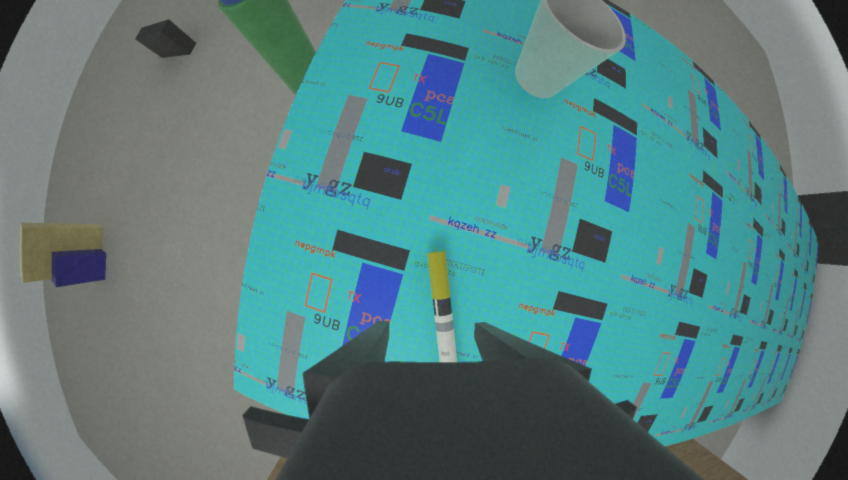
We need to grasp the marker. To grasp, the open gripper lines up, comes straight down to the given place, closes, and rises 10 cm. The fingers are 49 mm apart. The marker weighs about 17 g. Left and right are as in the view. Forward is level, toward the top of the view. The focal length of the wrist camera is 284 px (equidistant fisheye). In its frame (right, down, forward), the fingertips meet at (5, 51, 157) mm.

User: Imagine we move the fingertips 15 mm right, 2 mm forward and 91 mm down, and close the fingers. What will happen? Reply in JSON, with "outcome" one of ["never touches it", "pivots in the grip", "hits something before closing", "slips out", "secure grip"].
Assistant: {"outcome": "secure grip"}

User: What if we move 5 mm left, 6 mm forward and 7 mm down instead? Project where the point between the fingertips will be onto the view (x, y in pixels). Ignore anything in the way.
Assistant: (422, 316)

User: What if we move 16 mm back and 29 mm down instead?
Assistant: (429, 337)

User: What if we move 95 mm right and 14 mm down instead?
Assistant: (568, 314)

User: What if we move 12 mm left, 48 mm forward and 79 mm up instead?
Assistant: (403, 256)

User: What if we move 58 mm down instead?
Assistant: (428, 305)

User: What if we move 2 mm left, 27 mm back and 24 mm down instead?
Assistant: (426, 355)

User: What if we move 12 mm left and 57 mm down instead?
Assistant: (413, 305)

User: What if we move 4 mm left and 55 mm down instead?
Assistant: (423, 306)
